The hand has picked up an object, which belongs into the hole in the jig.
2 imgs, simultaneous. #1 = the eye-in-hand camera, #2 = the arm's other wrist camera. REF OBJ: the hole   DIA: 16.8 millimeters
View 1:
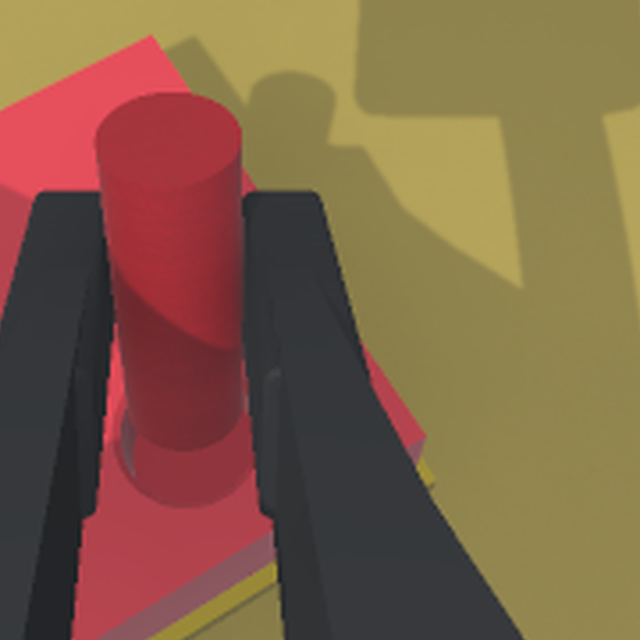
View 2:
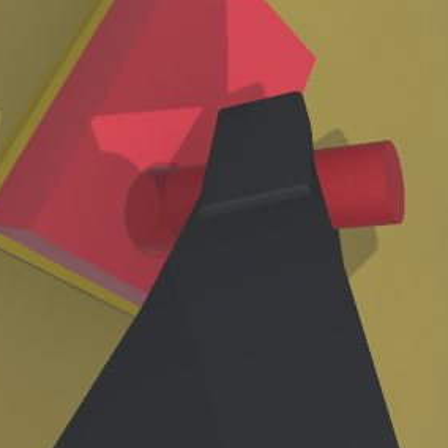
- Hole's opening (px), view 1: (187, 428)
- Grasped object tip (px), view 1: (185, 399)
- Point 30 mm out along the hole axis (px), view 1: (156, 343)
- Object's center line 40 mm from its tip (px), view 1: (168, 146)
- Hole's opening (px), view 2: (163, 209)
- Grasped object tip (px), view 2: (184, 203)
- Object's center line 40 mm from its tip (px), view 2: (387, 182)
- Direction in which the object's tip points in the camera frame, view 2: [-0.92, 0.16, 0.37]
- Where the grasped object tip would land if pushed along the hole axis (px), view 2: (172, 202)
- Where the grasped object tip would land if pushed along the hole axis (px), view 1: (188, 408)
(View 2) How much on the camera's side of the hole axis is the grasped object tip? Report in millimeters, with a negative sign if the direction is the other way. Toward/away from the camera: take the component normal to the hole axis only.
-2.0
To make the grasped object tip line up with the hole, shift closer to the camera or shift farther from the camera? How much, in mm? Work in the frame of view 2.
Closer, 2.0 mm
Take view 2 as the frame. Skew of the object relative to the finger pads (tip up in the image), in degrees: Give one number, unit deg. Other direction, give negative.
-3
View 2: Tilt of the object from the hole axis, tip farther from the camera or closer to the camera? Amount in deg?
Closer, 17°
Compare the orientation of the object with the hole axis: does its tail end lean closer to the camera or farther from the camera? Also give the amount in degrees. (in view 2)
Farther, 17°
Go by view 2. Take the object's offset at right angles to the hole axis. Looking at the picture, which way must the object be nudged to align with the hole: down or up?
Down
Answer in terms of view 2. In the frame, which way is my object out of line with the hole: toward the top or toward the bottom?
top
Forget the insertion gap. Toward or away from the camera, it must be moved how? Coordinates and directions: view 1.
Toward the camera
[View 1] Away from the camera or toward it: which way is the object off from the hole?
away
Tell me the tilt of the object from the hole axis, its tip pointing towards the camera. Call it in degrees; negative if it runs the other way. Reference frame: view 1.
17
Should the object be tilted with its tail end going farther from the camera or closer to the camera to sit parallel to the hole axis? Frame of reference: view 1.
Closer
